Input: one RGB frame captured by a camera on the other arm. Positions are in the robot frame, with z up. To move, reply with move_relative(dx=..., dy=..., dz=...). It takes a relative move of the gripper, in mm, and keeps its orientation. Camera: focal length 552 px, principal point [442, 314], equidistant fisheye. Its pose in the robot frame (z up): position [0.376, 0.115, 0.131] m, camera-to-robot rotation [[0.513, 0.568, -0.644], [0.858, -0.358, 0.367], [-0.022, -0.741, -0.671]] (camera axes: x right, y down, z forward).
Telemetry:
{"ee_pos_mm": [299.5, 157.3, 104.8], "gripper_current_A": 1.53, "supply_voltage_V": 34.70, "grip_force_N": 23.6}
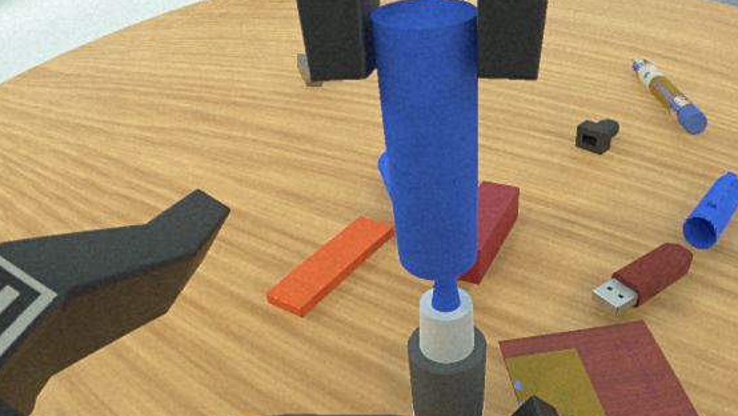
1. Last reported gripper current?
1.53 A
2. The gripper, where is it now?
[299.5, 157.3, 104.8]
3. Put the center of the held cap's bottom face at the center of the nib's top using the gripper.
move_relative(dx=-1.0, dy=2.2, dz=-6.6)
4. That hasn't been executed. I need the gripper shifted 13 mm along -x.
move_relative(dx=-13.0, dy=0.0, dz=0.0)
